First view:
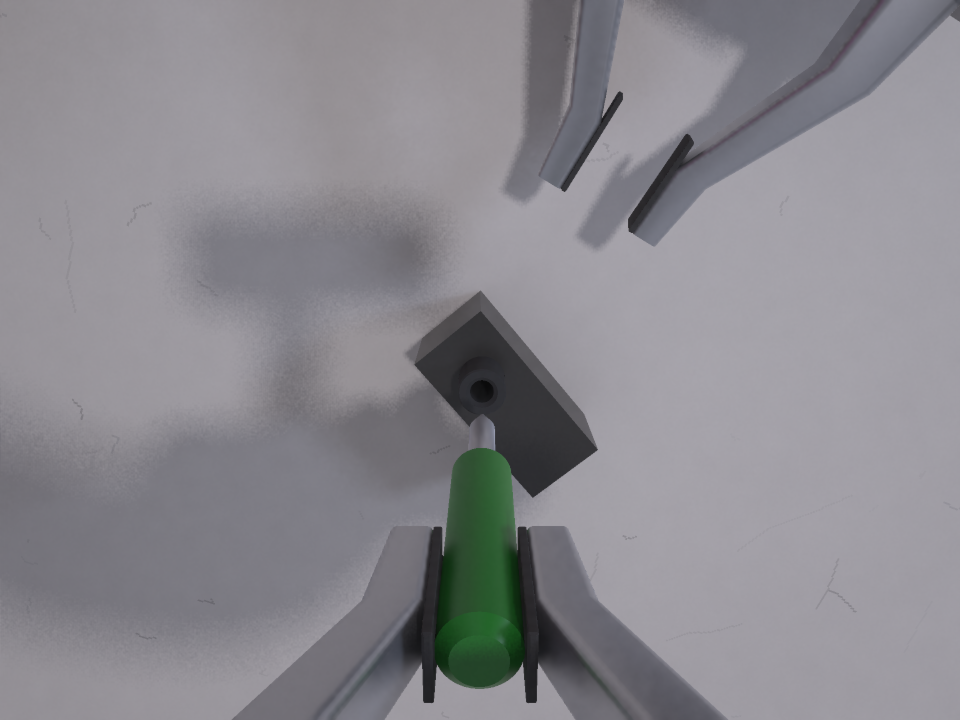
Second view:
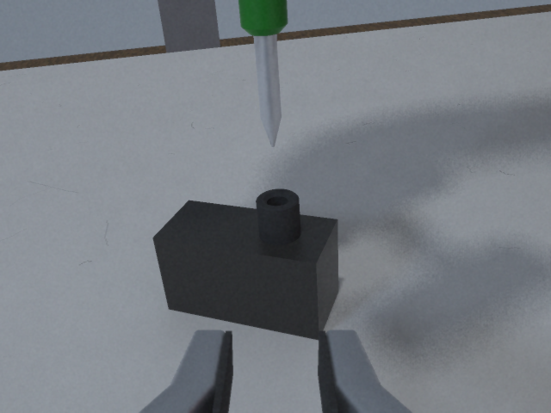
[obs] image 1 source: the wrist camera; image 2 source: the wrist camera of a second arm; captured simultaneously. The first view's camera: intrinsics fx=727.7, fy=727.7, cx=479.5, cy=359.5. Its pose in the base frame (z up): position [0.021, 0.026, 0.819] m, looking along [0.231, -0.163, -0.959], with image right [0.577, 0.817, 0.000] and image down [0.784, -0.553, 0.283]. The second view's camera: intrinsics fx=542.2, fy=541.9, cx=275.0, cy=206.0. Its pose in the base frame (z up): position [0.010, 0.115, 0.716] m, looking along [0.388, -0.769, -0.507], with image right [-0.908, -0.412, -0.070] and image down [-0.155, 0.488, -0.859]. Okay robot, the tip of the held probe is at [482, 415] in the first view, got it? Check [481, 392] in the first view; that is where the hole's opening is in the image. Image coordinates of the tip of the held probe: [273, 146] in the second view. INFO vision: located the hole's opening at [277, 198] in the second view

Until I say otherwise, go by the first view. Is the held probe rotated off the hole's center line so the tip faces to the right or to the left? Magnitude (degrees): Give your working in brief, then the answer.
Tip at [482, 415]
50 mm back along its center line: [481, 516]
If it were straight, that would be at [483, 516]
The difference has a component of 2.2 px to the left
At about 5.68 px/mm, that's 2.2 / 5.68 = 0.4 mm
Its rear end leans asin(0.4 / 50) = 0° that way
Answer: 0 degrees
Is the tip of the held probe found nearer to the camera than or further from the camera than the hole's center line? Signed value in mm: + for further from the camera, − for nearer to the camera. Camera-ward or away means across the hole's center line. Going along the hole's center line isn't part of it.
0.0
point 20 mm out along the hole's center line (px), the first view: [482, 420]
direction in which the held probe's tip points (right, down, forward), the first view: [0.01, -0.28, 0.96]
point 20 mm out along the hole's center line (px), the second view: [272, 136]
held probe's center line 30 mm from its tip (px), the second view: [265, 37]
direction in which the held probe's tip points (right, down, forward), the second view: [0.06, 0.86, 0.50]
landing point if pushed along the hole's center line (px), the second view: [277, 198]
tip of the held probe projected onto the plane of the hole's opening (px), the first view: [482, 392]
